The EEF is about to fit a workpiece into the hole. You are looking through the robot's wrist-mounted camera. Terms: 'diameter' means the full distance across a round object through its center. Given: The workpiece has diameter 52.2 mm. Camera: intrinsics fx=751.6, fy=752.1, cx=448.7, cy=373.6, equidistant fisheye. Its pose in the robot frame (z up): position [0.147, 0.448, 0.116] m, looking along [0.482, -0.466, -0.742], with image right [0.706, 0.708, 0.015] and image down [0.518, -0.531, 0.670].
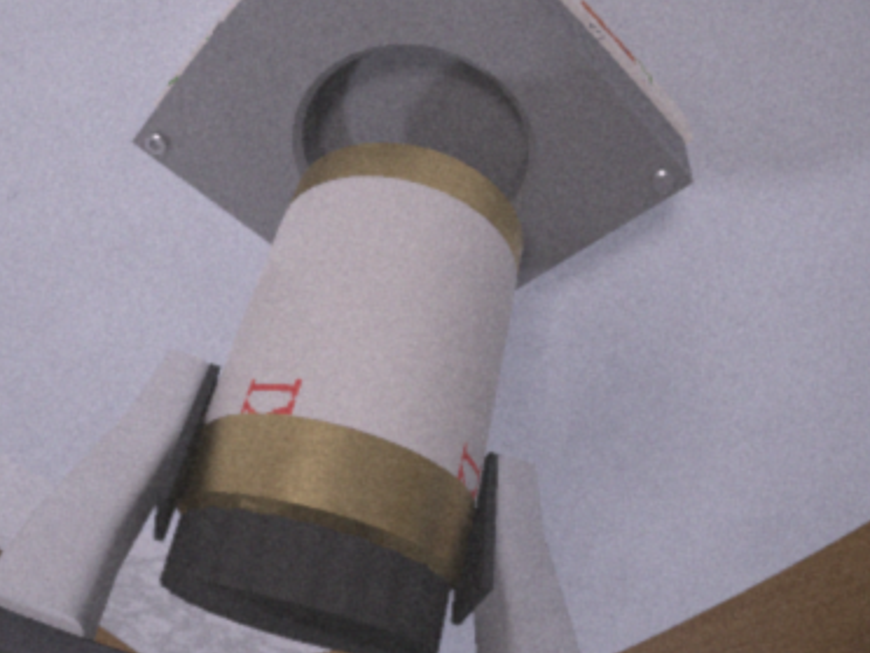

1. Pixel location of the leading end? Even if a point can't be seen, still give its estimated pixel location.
[408, 221]
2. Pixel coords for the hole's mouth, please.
[412, 156]
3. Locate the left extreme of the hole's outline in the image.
[301, 128]
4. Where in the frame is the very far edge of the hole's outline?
[390, 239]
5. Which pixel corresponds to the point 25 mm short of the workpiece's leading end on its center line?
[382, 312]
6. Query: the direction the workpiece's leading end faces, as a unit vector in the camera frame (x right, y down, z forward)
[0.19, -0.86, 0.48]
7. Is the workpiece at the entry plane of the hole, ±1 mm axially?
No
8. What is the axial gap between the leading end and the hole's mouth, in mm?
16
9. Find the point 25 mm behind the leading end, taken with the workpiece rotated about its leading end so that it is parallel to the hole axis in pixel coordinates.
[389, 298]
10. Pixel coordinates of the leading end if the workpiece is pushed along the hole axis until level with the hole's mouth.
[418, 182]
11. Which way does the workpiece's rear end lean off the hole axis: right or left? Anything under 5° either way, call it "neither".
neither
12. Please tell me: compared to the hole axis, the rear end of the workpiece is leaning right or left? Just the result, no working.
Left
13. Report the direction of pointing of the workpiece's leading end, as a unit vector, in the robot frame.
[-0.08, 0.36, -0.93]
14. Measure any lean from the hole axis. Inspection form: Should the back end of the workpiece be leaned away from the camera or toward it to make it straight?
The back end should be leaned 11° toward the camera.
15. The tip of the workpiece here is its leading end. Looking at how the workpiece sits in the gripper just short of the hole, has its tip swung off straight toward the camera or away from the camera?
Its tip has swung 11° toward the camera.
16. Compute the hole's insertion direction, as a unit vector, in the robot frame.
[0.00, 0.19, -0.98]
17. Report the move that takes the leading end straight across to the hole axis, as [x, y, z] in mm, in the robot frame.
[-6.3, 4.3, 0.8]
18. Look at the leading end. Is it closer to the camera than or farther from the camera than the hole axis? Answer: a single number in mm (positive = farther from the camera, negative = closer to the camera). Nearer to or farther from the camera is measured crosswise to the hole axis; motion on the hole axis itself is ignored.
7
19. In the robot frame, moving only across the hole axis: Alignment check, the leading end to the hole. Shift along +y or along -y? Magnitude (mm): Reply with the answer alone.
4 mm +y
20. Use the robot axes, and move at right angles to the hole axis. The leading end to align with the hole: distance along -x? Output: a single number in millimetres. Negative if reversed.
6
